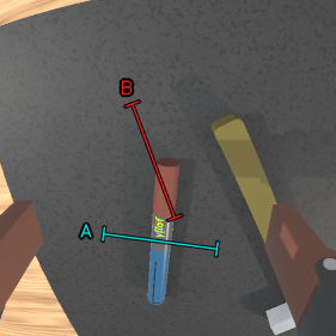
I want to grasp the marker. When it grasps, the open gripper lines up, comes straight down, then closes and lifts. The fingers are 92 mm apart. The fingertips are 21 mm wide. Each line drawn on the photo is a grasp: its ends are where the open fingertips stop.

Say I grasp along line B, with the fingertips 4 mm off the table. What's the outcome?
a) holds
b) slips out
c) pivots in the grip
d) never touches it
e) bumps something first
e
